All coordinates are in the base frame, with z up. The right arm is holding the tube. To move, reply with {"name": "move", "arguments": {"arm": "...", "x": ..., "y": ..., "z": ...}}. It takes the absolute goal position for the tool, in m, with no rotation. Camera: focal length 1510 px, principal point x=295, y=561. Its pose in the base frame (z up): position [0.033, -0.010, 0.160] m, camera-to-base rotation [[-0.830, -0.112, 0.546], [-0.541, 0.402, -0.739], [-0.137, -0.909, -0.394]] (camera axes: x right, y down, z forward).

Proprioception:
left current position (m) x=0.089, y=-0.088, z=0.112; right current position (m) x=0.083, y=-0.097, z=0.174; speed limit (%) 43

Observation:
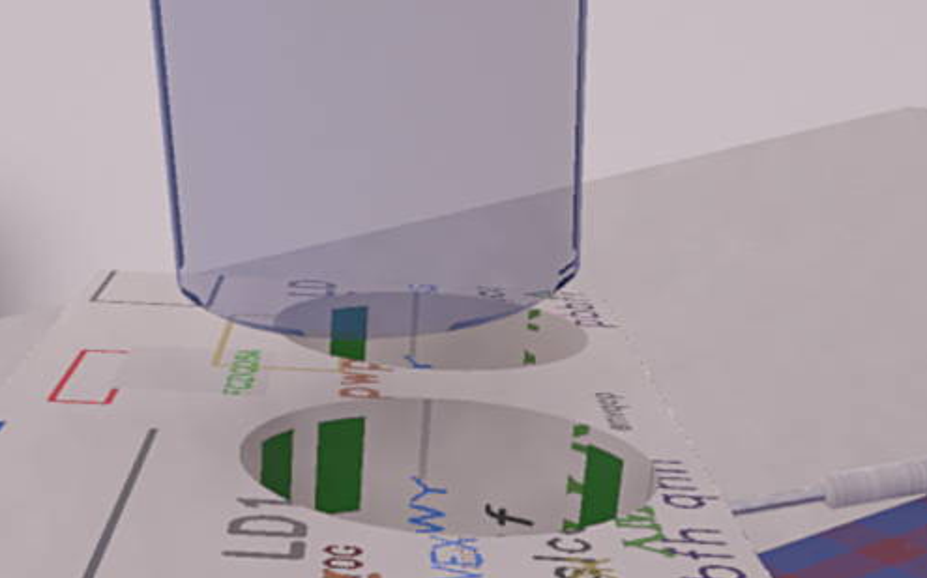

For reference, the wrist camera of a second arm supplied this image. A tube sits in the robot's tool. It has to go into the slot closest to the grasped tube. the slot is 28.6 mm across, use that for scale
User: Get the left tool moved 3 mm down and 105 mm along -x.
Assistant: {"name": "move", "arguments": {"arm": "left", "x": -0.016, "y": -0.088, "z": 0.109}}

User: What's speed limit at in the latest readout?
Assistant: 43%
